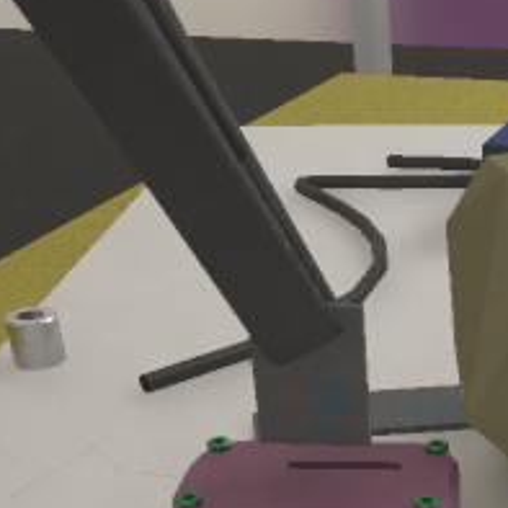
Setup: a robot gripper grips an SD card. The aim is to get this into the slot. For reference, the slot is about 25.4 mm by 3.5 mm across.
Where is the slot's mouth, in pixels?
(343, 465)
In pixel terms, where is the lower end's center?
(316, 443)
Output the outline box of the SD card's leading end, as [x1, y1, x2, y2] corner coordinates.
[260, 439, 371, 447]
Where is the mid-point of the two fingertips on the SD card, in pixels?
(311, 344)
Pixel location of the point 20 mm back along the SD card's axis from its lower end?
(309, 358)
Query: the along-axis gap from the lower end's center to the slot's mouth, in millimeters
5 mm
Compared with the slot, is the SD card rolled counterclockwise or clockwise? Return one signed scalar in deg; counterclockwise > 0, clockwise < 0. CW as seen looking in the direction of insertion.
0
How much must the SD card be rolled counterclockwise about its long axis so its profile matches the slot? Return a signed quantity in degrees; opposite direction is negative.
0
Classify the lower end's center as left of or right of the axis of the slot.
Left
